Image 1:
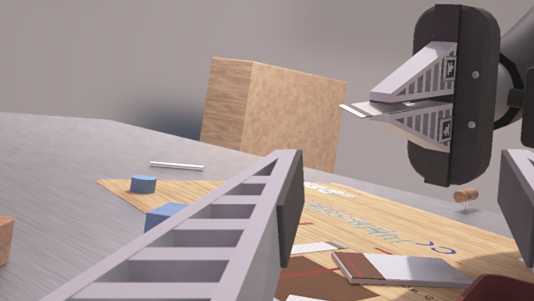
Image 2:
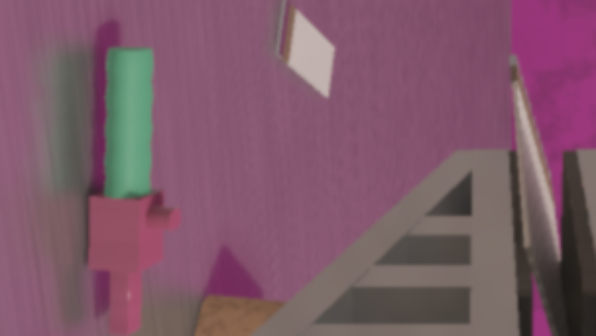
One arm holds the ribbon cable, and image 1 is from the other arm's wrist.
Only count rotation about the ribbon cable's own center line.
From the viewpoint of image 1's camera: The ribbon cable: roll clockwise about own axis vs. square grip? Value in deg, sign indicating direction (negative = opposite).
16
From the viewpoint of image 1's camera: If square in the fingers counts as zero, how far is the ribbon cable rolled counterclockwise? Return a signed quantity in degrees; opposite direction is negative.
-16
